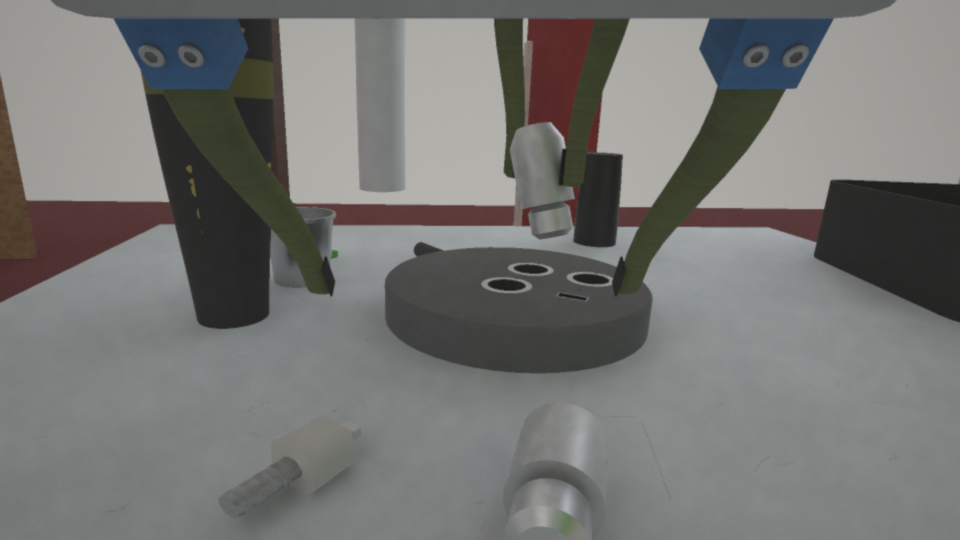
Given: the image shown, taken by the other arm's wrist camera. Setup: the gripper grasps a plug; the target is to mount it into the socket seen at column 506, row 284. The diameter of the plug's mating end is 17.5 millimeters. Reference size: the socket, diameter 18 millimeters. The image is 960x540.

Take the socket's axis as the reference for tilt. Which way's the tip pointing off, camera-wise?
Toward the camera.
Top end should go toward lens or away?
toward
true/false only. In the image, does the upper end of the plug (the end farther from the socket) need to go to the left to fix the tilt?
false
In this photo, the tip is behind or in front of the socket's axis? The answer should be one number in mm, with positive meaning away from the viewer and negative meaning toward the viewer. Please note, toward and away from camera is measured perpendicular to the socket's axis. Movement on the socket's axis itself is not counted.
-12.7
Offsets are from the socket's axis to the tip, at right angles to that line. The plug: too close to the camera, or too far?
Too close
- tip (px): (553, 236)
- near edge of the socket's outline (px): (505, 290)
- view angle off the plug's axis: 87°
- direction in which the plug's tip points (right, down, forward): [0.19, 0.98, 0.09]
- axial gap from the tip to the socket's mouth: 26.9 mm
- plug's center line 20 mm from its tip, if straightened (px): (557, 189)
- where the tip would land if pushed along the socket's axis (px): (548, 296)
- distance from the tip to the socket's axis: 22.9 mm
